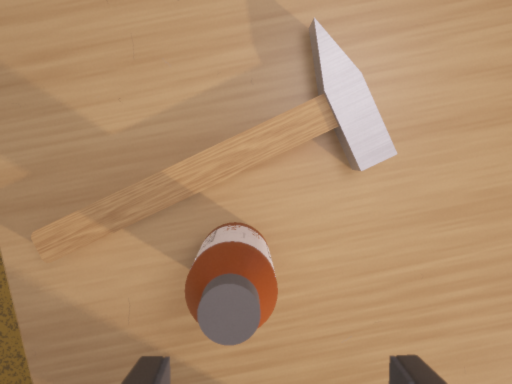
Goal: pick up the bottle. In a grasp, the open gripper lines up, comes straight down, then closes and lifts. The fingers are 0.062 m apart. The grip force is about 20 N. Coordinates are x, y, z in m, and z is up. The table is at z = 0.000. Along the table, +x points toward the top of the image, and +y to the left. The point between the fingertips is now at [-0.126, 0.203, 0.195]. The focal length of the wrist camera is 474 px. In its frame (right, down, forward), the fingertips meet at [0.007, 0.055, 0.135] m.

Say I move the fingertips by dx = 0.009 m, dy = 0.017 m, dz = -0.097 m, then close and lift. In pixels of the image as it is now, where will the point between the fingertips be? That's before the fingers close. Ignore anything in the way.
[231, 270]

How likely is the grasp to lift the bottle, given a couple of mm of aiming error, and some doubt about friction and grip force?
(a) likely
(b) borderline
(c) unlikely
b
